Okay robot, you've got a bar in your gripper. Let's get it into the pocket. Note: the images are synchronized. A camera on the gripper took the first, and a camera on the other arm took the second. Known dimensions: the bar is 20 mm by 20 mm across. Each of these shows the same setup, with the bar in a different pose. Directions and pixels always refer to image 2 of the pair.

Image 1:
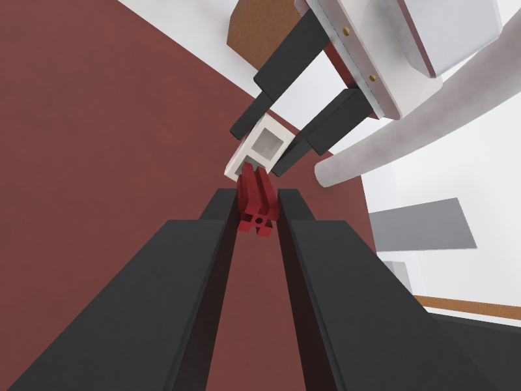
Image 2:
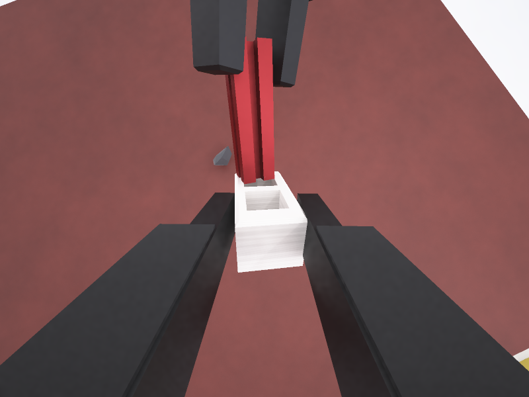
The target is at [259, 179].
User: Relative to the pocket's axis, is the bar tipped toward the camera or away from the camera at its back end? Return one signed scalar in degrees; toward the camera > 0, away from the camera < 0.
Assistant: -2.0
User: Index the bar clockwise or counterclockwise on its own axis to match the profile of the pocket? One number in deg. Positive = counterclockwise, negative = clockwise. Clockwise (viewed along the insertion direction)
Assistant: -13.3
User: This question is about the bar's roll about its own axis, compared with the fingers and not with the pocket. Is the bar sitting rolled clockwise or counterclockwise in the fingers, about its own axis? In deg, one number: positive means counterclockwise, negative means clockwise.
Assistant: -21.6
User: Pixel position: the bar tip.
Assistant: [254, 176]
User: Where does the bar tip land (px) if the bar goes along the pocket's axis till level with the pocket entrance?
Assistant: [254, 178]

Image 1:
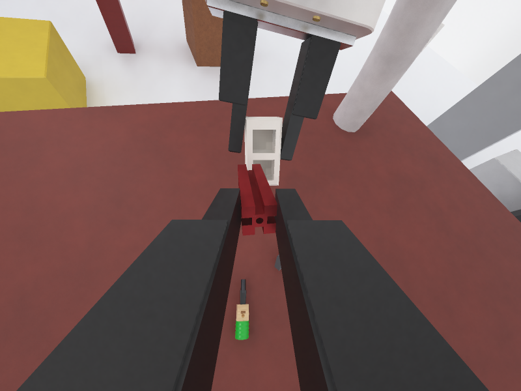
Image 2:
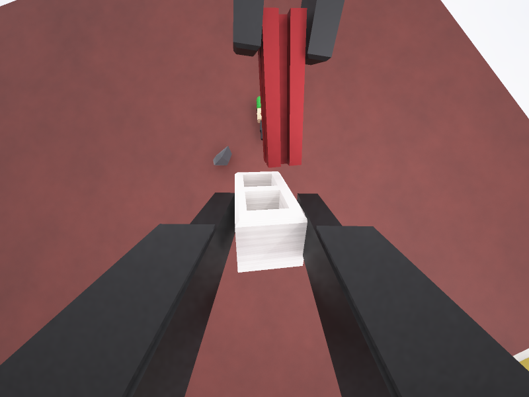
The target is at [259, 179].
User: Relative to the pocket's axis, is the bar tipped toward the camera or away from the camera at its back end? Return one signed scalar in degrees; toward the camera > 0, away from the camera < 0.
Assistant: -2.8
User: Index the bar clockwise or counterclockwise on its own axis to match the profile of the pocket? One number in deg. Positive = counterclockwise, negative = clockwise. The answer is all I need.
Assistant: 0.0
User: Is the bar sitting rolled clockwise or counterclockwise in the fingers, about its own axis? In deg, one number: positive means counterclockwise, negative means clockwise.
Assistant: -0.5
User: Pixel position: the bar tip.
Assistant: [281, 162]
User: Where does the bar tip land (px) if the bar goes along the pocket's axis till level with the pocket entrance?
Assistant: [280, 178]

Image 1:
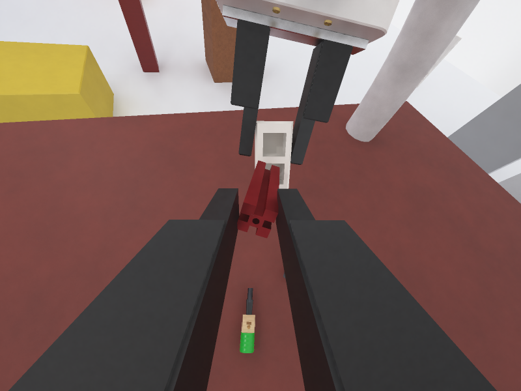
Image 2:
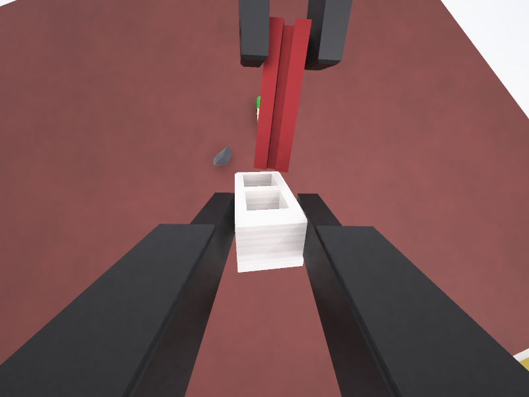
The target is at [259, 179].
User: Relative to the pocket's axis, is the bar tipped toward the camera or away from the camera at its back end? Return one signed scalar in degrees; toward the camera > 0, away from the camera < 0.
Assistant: -9.2
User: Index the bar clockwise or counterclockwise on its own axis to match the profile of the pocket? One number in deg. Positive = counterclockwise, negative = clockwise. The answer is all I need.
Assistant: 16.7
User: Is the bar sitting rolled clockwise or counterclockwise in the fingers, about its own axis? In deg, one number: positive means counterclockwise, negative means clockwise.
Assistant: -16.3
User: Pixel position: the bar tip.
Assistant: [272, 167]
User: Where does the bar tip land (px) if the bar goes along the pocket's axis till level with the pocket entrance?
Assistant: [271, 180]

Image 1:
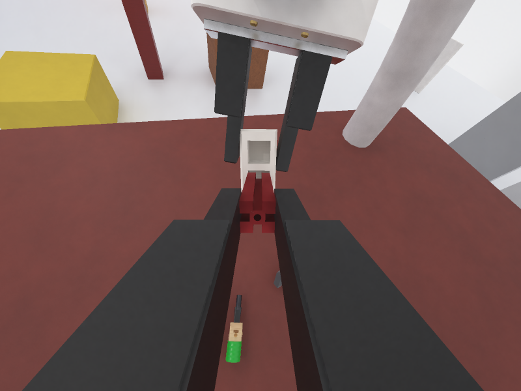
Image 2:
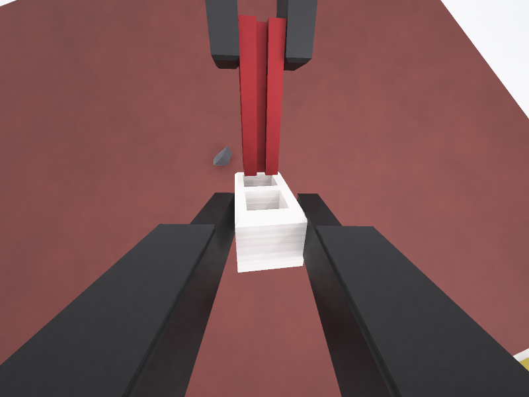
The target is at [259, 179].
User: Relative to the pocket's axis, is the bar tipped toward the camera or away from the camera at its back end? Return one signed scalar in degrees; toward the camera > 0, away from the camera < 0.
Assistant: 0.1
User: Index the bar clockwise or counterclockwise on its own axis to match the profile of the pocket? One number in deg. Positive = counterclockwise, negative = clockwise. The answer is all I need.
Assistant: 0.0
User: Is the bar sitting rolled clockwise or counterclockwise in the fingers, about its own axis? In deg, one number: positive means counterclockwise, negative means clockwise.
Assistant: 0.0
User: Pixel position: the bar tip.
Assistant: [259, 169]
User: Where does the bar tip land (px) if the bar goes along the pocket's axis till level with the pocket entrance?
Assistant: [259, 179]

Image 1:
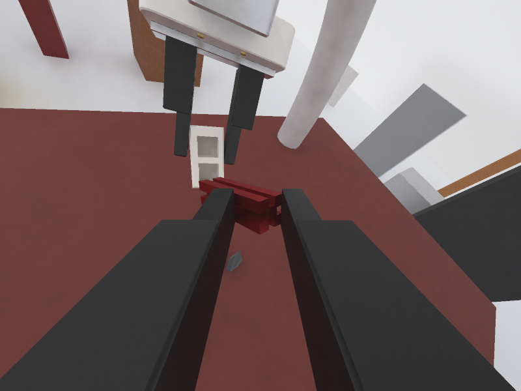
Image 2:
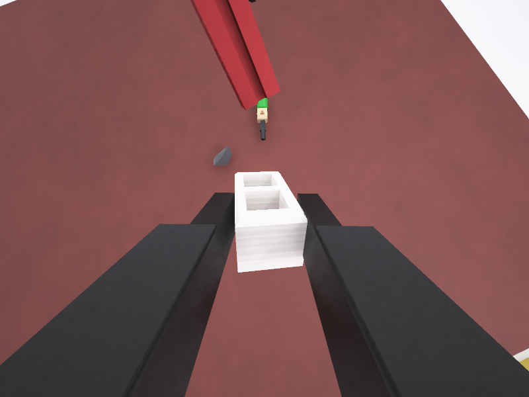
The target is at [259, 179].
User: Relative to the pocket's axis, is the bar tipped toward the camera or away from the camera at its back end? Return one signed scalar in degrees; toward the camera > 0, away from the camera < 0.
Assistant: 7.8
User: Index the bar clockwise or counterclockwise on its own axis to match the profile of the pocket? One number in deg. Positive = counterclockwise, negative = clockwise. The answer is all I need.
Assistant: -3.5
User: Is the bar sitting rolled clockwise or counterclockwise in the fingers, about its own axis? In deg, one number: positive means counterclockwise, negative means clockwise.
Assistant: 1.9
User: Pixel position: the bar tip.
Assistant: [259, 99]
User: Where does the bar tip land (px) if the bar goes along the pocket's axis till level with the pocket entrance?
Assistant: [258, 177]
